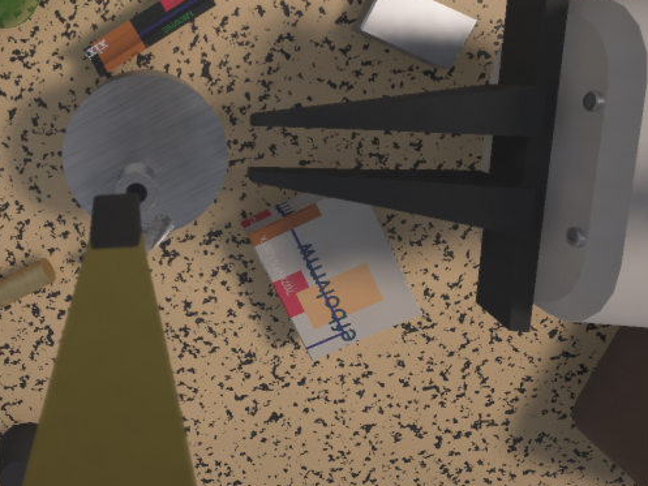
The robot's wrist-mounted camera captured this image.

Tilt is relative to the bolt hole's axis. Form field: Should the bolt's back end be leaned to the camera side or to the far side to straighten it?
The back end should be leaned 9° to the far side.

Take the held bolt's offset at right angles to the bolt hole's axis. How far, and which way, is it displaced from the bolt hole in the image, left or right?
8 mm right

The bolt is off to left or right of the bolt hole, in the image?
Right

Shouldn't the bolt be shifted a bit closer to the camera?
No

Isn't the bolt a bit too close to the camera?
Yes

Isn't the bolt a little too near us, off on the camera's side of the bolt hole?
Yes

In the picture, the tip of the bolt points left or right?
right

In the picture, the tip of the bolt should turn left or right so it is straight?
left

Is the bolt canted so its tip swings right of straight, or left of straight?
Right
